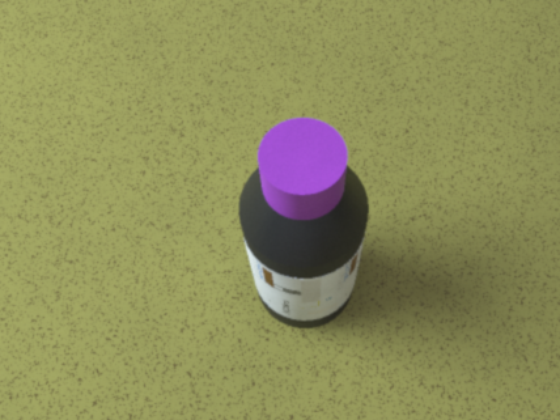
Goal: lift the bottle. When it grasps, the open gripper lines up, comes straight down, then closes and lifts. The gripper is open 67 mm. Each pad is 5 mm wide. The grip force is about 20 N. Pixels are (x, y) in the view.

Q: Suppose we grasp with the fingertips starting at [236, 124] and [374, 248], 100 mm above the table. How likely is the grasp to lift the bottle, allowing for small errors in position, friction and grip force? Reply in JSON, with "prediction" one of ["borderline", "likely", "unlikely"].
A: {"prediction": "likely"}
